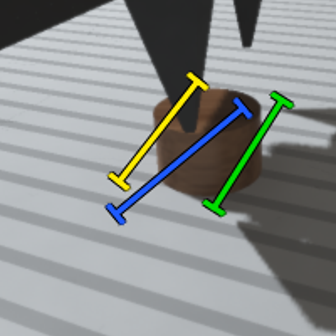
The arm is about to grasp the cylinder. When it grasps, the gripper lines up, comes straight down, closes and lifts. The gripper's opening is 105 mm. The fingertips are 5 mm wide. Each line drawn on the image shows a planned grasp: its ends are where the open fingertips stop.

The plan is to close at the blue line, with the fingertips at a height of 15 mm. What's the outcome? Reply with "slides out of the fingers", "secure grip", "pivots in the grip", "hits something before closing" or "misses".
secure grip
